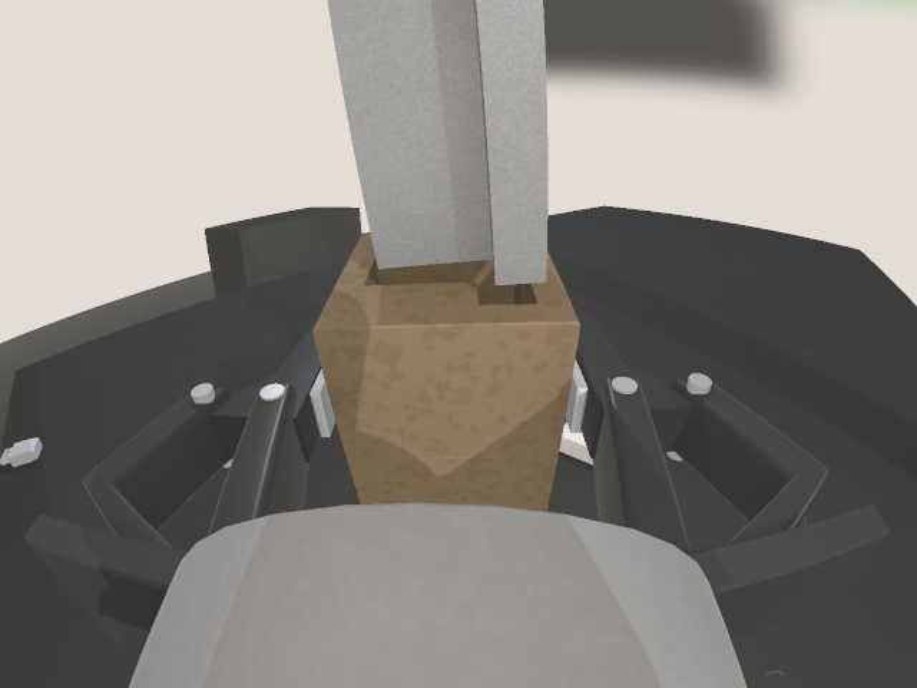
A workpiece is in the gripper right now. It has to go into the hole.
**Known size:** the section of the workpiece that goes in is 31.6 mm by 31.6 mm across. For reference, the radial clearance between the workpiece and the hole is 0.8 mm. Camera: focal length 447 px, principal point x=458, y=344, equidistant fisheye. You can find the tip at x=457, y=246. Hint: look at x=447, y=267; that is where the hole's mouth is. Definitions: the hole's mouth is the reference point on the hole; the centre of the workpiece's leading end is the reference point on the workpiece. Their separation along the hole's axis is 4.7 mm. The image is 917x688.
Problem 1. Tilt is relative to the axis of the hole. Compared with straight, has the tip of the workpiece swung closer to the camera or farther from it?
farther

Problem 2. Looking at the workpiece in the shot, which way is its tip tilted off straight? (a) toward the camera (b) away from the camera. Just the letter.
b

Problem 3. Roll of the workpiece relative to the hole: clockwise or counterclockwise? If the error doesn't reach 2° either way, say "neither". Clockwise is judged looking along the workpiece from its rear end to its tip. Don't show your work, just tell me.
neither

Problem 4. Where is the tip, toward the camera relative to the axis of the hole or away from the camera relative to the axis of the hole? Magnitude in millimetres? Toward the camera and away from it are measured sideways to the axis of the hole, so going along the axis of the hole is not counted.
Away, 0.1 mm

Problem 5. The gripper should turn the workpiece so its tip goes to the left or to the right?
So the tip goes to the left.

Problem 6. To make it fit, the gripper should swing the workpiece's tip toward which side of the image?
Left
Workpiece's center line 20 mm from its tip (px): x=448, y=153
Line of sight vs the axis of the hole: 65°
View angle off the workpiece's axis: 62°
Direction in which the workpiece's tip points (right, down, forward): [0.09, 0.75, 0.65]
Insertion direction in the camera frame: [0.03, 0.82, 0.57]
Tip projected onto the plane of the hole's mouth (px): x=458, y=266
